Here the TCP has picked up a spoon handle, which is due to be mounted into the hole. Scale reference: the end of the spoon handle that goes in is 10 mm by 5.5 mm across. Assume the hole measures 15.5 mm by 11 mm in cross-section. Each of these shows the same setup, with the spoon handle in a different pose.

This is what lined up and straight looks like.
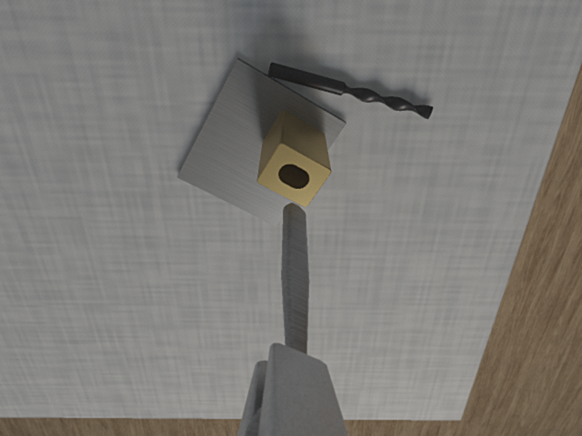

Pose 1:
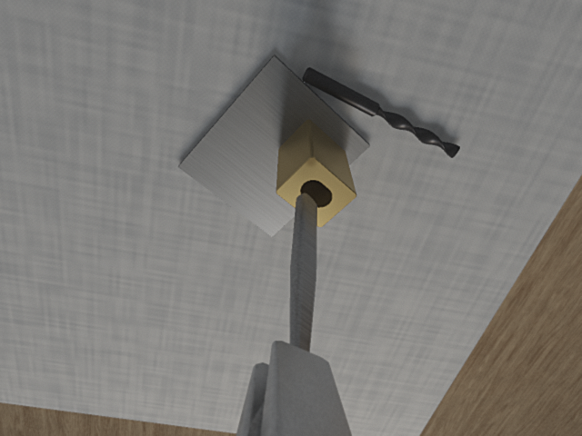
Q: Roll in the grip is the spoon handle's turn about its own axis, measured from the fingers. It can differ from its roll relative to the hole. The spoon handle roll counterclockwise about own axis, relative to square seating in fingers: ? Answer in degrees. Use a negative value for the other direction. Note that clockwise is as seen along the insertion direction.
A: -13.9

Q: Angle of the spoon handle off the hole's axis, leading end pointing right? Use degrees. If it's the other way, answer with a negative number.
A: 3.3

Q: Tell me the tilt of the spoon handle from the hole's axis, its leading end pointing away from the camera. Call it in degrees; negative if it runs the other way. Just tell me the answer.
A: -1.9
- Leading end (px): [306, 198]

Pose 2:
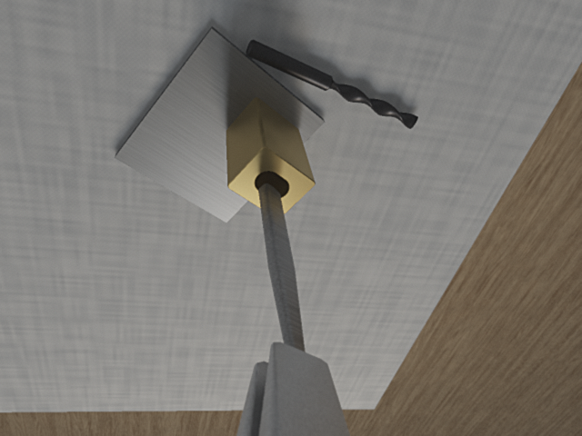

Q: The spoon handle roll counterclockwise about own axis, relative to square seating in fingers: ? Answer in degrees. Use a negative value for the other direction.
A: -11.1

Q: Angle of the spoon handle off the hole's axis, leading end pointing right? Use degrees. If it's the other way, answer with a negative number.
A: -0.1

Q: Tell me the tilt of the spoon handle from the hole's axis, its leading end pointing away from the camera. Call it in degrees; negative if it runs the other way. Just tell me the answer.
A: 0.1
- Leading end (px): [268, 188]

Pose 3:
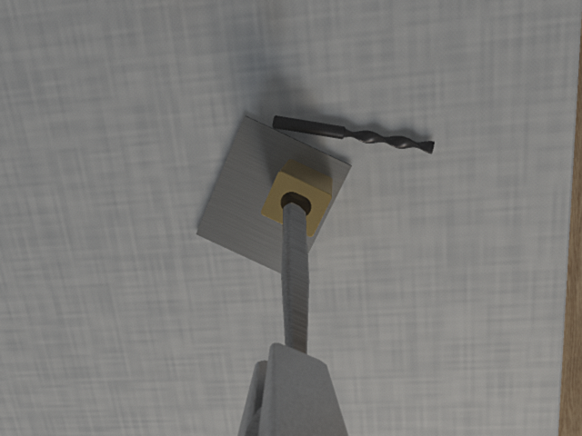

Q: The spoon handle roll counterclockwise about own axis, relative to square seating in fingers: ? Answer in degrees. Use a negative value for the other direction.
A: 0.0

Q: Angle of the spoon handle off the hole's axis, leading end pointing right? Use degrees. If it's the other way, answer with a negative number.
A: -5.3

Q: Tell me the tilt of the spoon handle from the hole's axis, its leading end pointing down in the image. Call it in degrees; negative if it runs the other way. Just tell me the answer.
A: -16.9
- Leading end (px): [294, 207]

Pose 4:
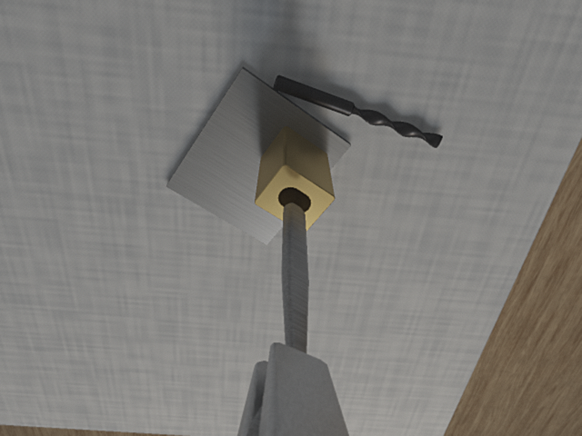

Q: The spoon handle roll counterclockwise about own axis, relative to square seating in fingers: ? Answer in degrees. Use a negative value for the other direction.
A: -5.1

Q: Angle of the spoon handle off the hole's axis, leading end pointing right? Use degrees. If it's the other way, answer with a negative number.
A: 0.0

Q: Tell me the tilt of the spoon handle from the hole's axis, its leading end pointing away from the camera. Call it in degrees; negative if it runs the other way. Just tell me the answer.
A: 0.0
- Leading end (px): [294, 207]

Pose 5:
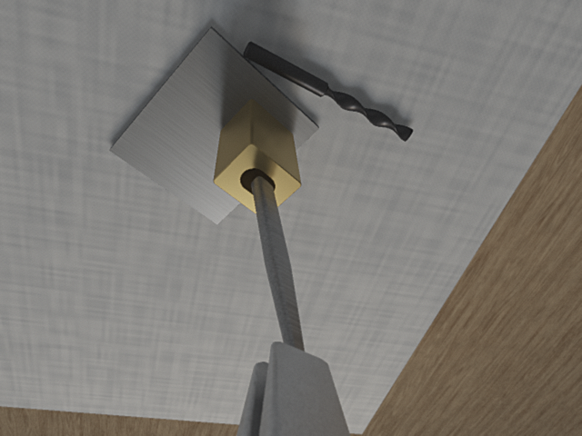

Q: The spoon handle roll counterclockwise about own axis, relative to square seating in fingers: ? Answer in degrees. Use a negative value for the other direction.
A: -14.1

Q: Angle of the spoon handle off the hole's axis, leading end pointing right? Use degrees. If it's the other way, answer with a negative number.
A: -5.8

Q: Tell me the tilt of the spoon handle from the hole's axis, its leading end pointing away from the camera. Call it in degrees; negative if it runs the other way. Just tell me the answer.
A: -5.0
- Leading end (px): [261, 181]

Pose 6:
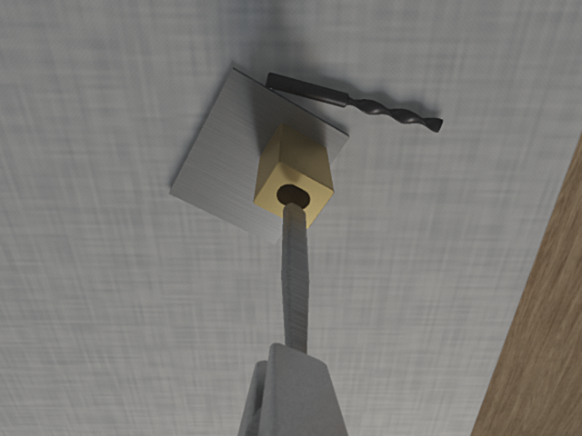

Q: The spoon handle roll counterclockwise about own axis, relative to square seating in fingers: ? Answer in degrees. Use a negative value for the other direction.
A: 0.0

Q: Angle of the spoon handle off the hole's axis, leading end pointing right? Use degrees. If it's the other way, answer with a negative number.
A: 0.0

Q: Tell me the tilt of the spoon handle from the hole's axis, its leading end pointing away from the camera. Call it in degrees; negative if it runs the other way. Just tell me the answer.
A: 0.1
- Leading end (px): [294, 207]

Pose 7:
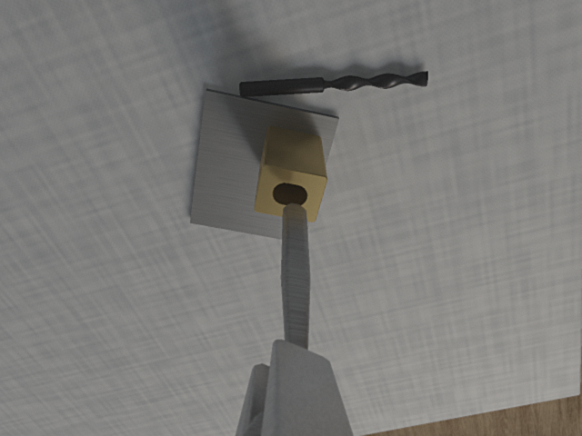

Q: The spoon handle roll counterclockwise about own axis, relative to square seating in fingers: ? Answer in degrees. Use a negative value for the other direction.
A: 18.4

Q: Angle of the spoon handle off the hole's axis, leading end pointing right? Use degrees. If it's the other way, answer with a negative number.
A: 0.0

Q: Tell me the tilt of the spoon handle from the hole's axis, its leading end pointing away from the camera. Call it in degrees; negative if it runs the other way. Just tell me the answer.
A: 0.0
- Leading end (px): [294, 207]
